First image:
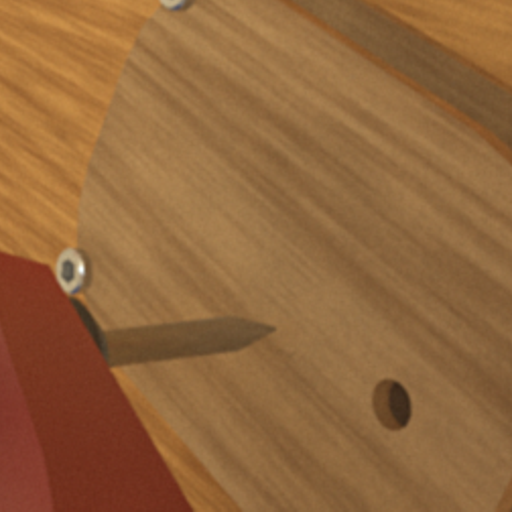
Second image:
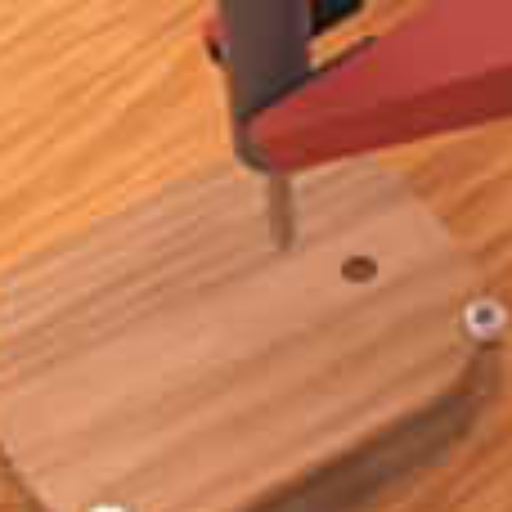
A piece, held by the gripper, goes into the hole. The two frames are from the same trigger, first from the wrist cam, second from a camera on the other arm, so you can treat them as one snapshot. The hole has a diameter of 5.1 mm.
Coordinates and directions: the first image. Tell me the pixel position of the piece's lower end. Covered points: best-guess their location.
(274, 328)

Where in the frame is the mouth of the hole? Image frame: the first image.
(391, 404)

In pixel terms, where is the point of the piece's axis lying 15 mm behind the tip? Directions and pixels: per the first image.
(156, 342)

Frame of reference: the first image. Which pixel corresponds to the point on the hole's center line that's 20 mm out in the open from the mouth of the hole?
(244, 420)

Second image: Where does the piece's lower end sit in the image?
(284, 254)

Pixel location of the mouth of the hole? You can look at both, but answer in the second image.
(358, 269)

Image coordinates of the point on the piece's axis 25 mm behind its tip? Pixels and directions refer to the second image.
(274, 140)

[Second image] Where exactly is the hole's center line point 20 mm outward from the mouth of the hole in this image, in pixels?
(352, 174)

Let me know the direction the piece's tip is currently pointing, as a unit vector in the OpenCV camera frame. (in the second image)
[0.00, 0.68, 0.73]

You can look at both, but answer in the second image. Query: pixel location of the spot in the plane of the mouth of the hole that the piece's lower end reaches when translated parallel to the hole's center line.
(288, 292)

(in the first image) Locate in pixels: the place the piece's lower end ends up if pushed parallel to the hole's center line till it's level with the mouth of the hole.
(331, 325)

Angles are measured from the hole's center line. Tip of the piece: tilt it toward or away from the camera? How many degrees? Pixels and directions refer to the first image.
Away, 4°

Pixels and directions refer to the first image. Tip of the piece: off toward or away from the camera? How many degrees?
Toward, 4°

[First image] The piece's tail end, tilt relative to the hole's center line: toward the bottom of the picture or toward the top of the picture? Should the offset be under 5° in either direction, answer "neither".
neither

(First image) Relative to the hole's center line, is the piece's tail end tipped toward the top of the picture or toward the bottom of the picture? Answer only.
Down

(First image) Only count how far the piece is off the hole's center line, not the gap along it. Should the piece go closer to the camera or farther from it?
Closer

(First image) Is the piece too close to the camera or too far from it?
Too far

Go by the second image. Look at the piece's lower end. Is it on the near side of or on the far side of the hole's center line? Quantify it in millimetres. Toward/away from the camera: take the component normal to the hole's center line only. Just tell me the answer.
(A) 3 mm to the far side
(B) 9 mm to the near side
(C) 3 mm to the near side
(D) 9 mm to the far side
C

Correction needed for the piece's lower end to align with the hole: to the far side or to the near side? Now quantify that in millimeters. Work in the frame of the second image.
3 mm to the far side

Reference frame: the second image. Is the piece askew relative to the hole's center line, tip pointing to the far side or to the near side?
Far side

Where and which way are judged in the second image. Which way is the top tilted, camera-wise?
Toward the camera.
